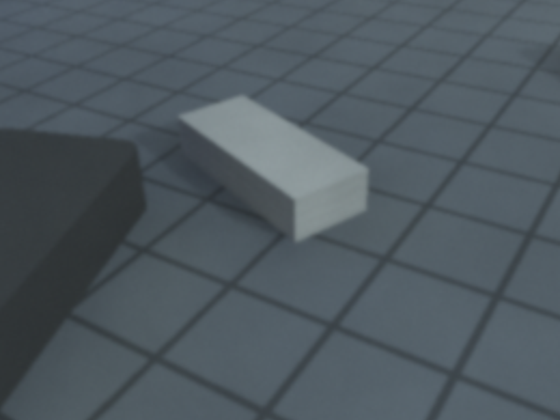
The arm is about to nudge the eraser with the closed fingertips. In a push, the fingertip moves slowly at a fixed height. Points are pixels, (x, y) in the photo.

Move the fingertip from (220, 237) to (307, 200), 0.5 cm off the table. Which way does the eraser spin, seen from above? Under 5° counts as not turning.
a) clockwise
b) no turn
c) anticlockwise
c

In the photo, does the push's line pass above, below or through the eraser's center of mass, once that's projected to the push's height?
Below it

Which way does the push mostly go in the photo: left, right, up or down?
right
